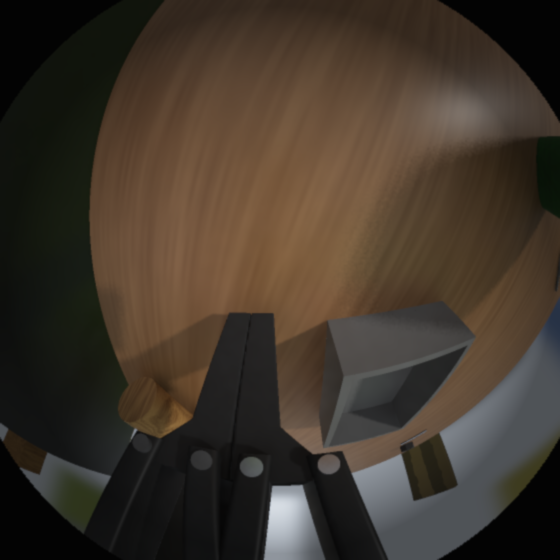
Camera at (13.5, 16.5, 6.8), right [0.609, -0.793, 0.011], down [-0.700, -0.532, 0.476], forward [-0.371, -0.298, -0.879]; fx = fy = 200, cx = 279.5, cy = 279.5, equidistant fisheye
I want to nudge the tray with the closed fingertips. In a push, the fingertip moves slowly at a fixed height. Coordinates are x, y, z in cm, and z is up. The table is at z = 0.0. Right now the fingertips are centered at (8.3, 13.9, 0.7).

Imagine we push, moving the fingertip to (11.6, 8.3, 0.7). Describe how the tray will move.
It slides, and turns clockwise by about 25° (seen from above).
